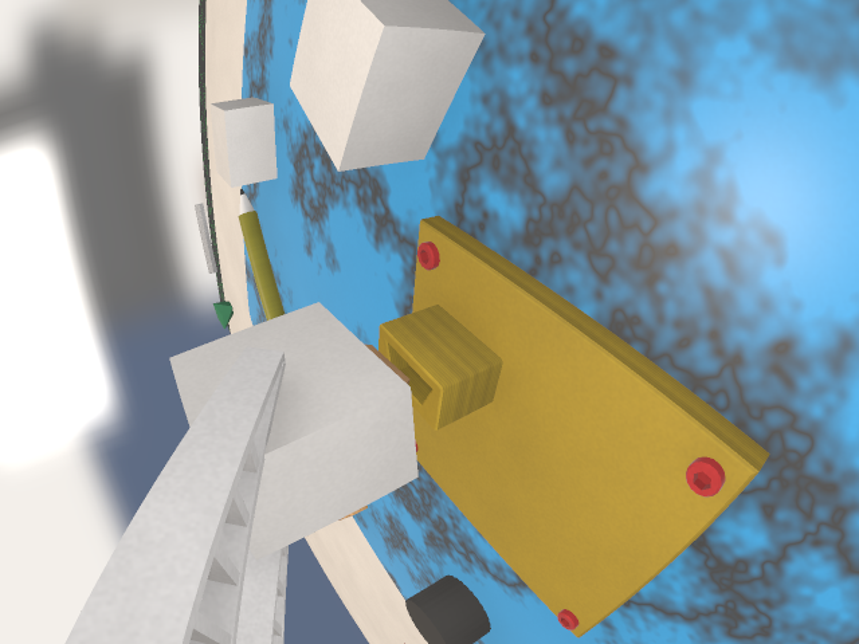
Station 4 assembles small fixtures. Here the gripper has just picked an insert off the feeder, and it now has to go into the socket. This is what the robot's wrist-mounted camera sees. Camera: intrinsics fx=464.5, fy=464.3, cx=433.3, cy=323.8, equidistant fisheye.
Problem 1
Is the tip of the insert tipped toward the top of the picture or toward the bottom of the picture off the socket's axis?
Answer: Up
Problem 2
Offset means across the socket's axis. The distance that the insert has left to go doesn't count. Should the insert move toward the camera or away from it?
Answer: away
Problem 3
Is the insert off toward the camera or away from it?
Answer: toward
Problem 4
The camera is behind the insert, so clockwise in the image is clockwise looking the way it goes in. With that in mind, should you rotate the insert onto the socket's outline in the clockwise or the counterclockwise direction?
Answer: Rotate it in the clockwise direction.
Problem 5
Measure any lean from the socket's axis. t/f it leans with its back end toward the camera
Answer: false
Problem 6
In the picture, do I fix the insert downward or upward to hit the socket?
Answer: Fix it downward in the picture.
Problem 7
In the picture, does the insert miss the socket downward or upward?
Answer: It misses upward in the picture.
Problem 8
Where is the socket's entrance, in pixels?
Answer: [405, 376]
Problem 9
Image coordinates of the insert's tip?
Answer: [391, 373]
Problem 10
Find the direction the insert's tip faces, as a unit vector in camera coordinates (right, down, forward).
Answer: [0.81, -0.34, 0.48]
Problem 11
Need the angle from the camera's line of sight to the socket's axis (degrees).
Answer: 65°
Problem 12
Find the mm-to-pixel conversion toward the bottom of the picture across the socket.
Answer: 5.3
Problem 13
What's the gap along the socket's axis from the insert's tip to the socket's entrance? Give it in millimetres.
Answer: 3 mm
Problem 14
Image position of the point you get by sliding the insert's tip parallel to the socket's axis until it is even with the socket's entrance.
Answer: [405, 367]
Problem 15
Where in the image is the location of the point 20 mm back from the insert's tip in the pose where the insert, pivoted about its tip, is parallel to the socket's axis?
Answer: [290, 413]
